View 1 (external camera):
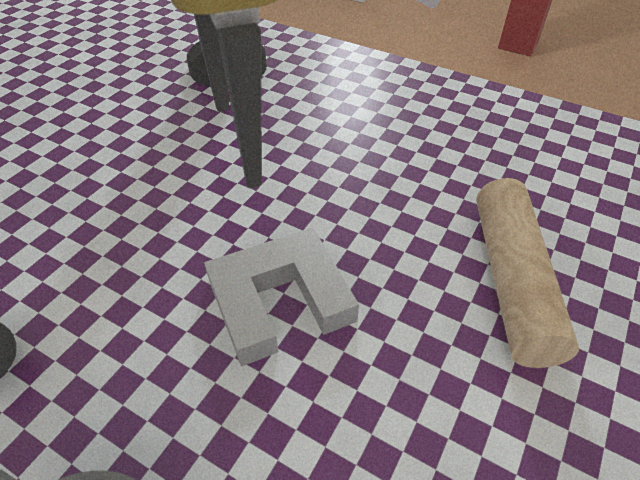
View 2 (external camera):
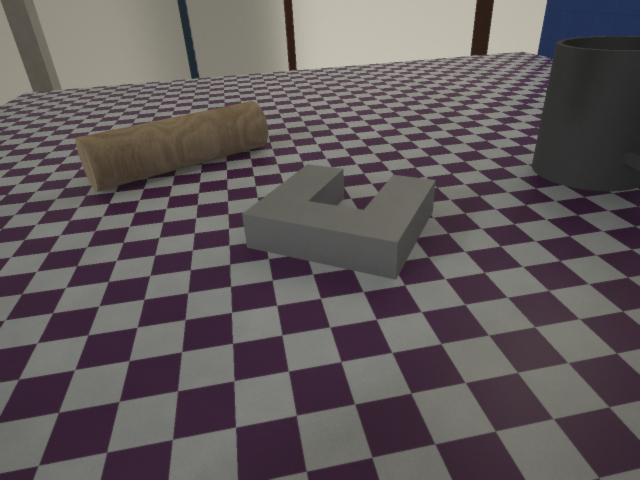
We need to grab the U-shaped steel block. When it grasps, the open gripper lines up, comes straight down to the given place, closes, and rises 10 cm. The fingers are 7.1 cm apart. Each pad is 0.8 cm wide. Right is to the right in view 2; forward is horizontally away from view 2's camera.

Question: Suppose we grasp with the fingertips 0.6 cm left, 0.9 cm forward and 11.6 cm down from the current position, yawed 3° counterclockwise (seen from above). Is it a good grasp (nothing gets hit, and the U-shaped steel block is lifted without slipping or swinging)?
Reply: Yes
